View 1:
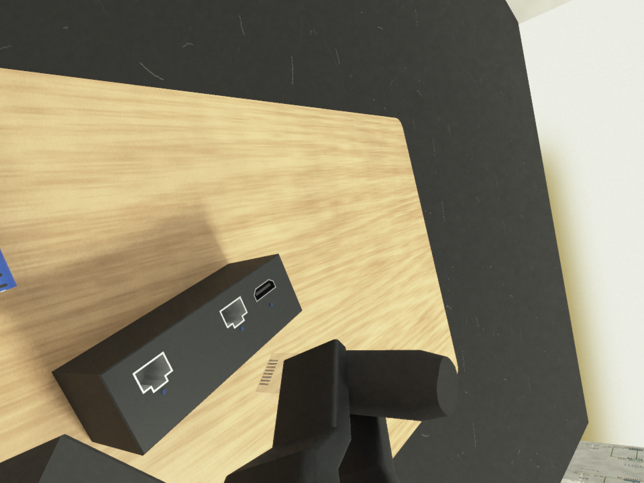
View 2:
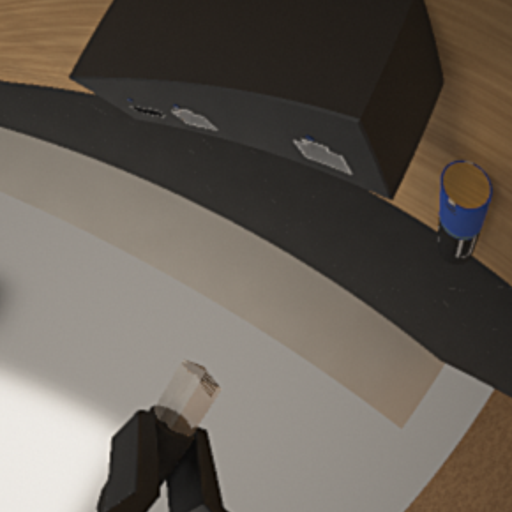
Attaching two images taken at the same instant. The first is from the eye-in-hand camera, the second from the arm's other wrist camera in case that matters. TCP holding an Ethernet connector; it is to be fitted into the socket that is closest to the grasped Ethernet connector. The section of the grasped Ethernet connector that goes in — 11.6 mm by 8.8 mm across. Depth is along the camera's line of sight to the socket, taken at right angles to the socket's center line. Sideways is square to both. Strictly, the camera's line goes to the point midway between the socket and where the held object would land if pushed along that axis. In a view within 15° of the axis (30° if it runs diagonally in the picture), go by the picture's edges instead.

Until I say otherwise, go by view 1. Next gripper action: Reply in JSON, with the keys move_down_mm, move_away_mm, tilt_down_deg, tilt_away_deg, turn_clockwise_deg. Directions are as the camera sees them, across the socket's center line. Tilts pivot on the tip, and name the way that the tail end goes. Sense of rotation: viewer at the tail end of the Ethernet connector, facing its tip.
{"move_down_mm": -0.1, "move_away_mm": 0.1, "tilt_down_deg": 0, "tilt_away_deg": 0, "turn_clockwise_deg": 26}
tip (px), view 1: [270, 377]
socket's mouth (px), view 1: [153, 372]
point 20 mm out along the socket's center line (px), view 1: [185, 373]
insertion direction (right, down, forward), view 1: [-0.78, 0.16, 0.61]
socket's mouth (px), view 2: [323, 156]
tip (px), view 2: [202, 373]
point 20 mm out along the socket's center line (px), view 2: [286, 225]
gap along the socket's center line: 61 mm
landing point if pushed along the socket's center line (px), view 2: [323, 156]
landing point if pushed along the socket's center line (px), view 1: [153, 372]
